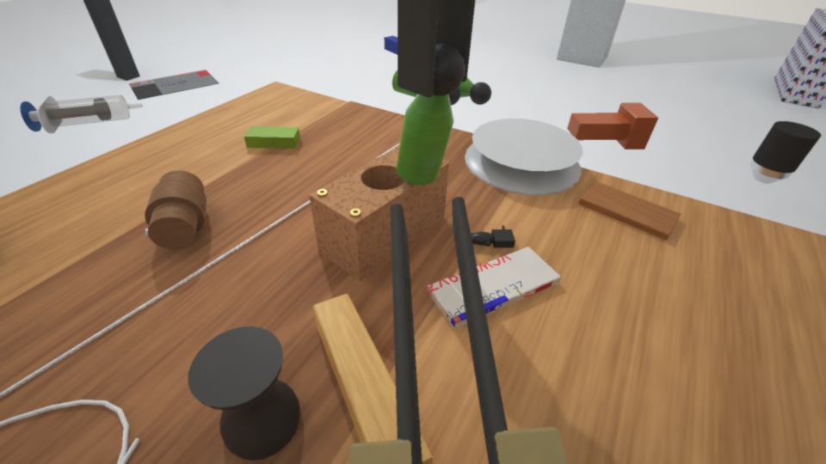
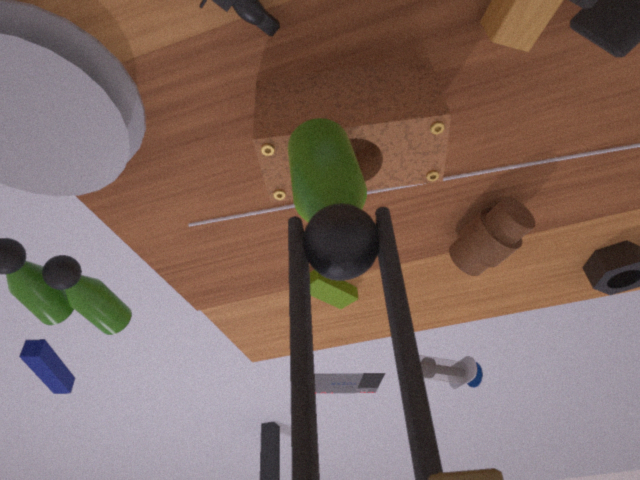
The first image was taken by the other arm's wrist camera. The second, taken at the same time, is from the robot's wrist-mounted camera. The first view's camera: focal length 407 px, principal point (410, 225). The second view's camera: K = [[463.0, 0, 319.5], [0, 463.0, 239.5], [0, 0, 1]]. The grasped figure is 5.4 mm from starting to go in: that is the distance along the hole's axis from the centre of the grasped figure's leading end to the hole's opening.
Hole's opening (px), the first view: (383, 177)
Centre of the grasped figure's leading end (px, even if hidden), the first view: (417, 169)
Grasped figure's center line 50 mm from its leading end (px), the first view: (433, 101)
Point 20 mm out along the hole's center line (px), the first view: (382, 148)
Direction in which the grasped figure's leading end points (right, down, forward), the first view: [-0.15, 0.60, 0.78]
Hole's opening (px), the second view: (352, 162)
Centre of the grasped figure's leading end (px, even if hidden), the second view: (318, 147)
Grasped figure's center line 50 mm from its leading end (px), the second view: (333, 211)
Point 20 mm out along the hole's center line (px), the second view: (357, 193)
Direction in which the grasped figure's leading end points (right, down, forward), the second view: [-0.11, -0.59, 0.80]
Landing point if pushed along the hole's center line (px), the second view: (318, 139)
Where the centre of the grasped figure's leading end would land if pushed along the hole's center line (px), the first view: (417, 177)
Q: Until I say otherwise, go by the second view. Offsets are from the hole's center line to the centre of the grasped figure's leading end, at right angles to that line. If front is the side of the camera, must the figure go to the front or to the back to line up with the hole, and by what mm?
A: To the back, 15.6 mm.
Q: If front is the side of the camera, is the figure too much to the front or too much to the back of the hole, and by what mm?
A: Too much to the front, 15.6 mm.
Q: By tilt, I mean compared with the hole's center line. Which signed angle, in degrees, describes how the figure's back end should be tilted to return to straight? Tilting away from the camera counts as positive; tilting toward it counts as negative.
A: +14°
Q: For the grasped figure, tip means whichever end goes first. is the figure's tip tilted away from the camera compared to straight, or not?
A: yes
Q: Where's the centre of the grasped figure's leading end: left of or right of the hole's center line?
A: Left
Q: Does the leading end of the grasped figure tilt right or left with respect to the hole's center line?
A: Left
